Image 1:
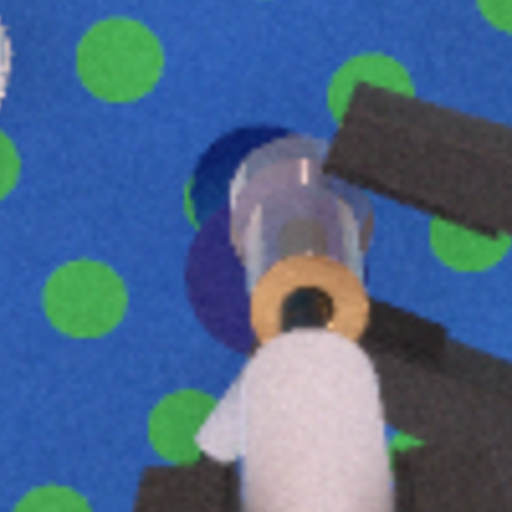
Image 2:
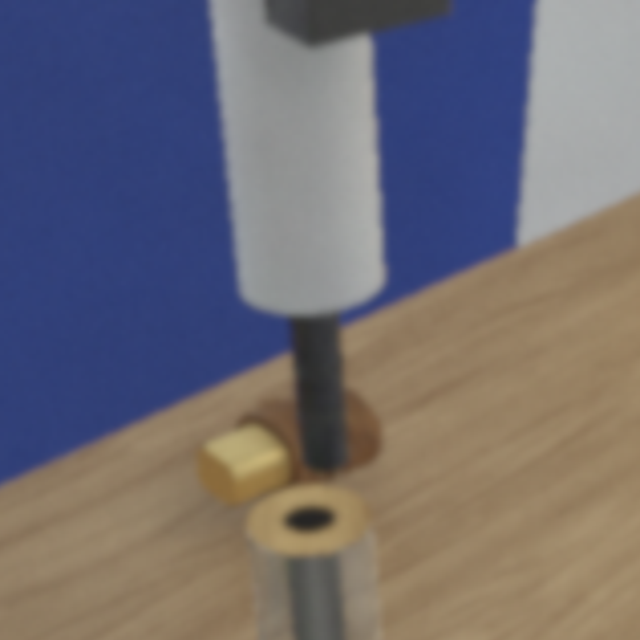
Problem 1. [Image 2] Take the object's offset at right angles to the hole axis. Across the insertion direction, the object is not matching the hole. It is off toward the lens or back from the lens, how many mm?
Back from the lens, 1.2 mm.
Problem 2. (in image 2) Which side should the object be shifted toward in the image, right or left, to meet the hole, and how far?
Left, 1.4 mm
